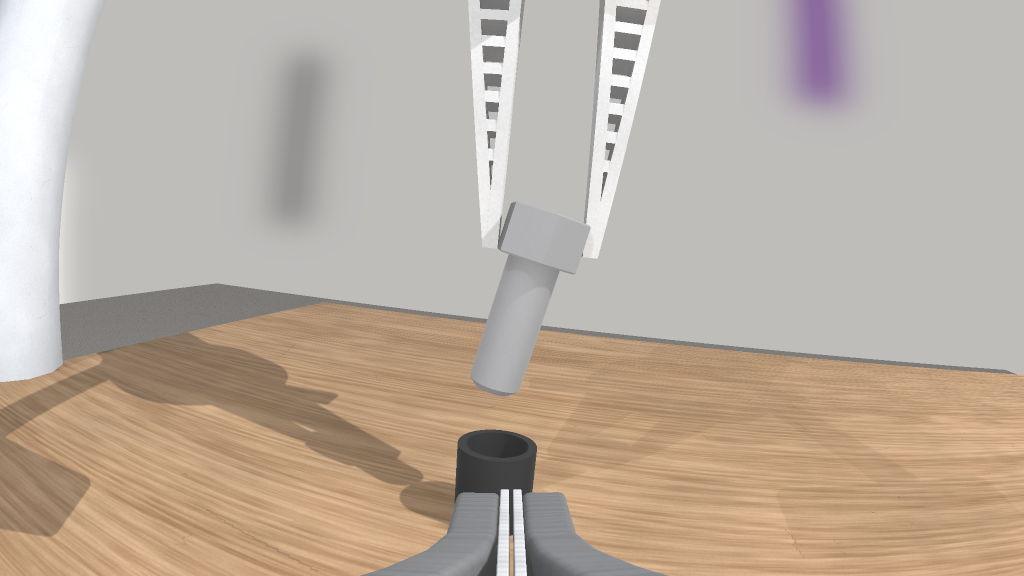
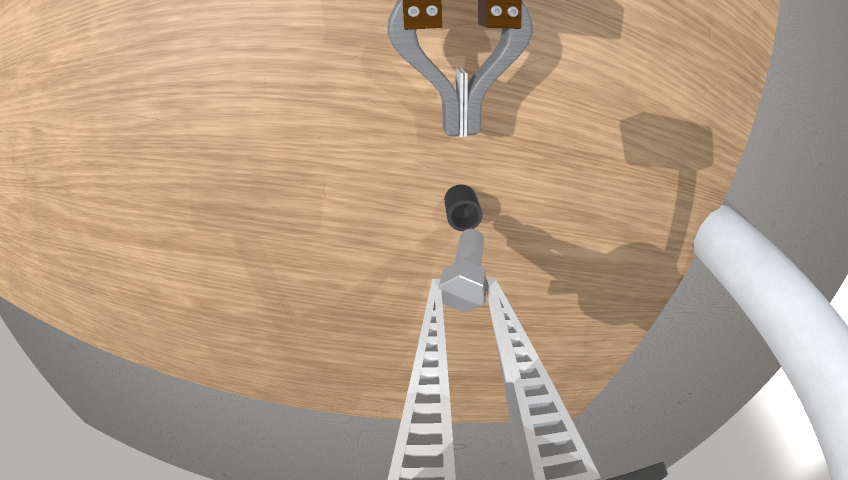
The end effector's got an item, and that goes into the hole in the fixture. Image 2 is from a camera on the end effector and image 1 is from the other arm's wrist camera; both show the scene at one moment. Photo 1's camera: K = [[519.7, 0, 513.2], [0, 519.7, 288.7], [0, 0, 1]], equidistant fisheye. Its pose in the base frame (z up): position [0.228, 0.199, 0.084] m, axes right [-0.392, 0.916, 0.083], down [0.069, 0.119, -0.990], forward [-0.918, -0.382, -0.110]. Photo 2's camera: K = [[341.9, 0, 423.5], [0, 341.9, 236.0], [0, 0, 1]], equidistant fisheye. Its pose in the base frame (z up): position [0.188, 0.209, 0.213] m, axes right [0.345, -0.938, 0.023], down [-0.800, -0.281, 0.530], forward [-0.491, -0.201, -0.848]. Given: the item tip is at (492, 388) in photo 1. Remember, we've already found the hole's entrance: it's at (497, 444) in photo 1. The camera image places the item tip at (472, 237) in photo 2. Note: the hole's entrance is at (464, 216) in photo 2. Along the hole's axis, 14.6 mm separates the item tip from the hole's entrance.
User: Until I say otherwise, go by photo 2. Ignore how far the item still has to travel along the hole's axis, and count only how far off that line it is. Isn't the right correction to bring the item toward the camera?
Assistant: Yes
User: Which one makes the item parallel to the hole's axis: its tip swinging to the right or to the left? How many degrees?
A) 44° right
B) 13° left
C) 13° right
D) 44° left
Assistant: B
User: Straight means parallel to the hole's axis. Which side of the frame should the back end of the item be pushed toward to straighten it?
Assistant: Right
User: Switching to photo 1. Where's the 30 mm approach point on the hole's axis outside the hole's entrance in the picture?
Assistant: (505, 342)
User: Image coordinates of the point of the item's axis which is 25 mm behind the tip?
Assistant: (519, 306)
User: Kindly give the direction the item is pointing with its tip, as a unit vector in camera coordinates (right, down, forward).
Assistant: [-0.31, 0.95, 0.10]
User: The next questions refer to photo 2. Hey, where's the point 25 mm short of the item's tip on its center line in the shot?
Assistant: (468, 262)
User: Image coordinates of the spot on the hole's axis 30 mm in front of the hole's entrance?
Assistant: (471, 242)
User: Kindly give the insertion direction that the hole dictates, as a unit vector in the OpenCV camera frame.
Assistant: [-0.02, -0.53, 0.85]
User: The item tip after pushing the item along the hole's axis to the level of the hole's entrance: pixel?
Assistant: (468, 225)
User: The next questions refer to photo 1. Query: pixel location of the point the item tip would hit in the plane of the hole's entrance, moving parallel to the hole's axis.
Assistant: (489, 434)
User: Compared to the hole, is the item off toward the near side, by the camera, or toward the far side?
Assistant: Toward the far side, 6.9 mm.
